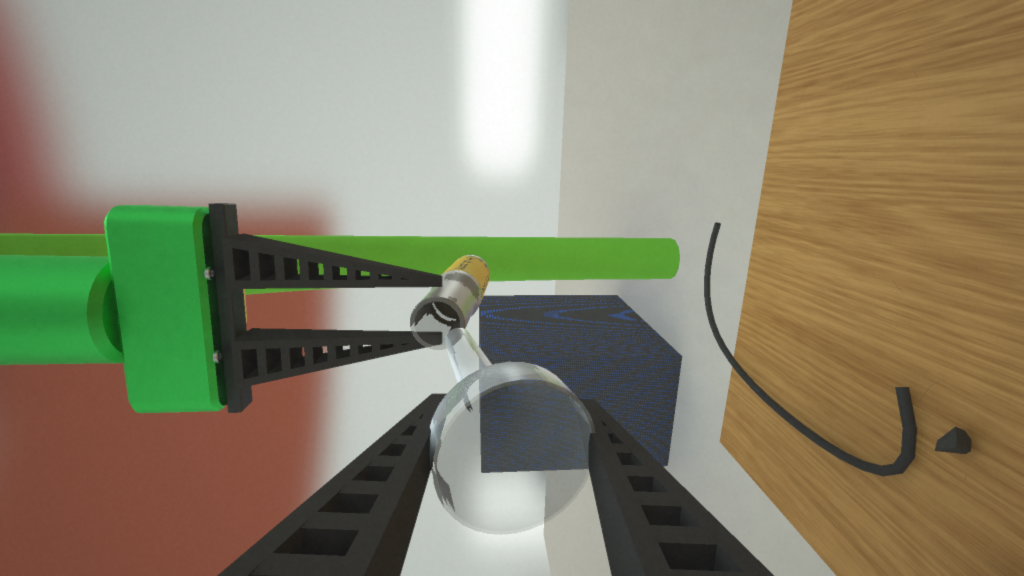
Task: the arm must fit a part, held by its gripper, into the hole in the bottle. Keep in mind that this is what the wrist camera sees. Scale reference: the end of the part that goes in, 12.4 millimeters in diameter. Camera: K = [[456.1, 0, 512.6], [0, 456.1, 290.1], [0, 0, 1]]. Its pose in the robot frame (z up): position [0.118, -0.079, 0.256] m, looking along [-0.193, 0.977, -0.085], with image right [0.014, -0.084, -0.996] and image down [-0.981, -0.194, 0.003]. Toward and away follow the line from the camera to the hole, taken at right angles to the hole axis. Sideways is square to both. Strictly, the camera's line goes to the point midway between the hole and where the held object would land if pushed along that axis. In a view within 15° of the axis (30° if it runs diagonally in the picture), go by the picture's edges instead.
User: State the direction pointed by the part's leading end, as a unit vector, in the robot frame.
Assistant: [0.02, 0.98, 0.19]

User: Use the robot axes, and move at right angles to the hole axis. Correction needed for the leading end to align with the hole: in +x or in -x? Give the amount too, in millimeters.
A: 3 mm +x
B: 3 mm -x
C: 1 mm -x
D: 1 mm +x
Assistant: A

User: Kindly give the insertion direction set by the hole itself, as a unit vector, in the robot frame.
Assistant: [0.00, 1.00, -0.10]

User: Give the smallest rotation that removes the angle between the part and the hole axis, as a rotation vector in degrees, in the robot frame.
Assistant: [-17, 0, 1]

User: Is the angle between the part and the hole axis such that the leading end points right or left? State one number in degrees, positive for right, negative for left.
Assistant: -15

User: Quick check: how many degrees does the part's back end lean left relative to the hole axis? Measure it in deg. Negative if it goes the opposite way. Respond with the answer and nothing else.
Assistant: -15
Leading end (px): (458, 340)
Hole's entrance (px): (437, 323)
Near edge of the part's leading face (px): (464, 328)
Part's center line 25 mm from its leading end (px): (470, 365)
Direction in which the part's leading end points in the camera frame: [-0.27, -0.21, 0.94]
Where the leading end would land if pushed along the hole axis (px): (462, 331)
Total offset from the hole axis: 10 mm
